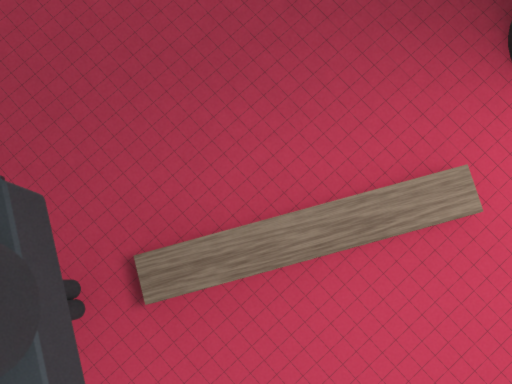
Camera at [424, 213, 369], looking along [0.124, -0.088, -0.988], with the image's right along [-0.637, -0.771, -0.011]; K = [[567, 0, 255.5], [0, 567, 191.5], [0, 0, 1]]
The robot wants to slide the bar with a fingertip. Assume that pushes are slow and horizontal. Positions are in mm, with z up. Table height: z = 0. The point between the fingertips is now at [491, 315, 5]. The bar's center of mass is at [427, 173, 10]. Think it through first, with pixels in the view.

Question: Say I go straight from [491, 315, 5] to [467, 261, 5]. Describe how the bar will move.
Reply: Center of mass: [307, 234]
Path: [70, 300] to [161, 275]
The line of the push goes through the center of mass.
That leaves almost no lever to turn it.
Answer: It slides along with almost no turn.
